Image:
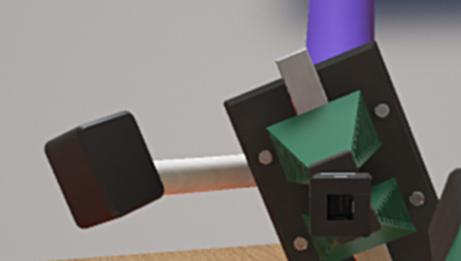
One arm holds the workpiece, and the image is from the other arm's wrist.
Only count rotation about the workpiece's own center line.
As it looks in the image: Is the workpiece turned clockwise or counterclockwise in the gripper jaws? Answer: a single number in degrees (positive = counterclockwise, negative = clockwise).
-21
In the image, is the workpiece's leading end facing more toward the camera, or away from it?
toward
